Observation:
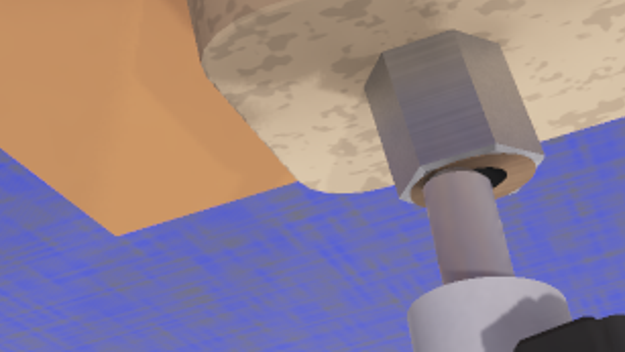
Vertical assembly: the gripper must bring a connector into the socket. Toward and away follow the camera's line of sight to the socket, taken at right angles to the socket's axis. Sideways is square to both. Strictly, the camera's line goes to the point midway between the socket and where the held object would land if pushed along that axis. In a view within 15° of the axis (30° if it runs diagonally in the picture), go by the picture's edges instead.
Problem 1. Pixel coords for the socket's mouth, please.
(472, 181)
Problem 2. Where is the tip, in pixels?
(454, 178)
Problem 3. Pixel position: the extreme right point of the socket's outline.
(506, 173)
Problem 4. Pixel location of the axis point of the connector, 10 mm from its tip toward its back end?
(482, 298)
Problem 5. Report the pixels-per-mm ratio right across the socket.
12.1
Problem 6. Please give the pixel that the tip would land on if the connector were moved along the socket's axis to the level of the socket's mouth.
(452, 173)
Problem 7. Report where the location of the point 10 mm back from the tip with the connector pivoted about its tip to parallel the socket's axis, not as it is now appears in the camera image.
(498, 302)
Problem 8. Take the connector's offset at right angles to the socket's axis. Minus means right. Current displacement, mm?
1.3 mm
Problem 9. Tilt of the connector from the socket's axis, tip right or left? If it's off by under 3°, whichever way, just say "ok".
Right
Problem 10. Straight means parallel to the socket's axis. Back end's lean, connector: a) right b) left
b
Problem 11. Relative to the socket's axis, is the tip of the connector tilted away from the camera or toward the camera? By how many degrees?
Away, 8°
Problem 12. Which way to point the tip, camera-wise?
Toward the camera.
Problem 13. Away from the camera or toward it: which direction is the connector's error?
Toward the camera.
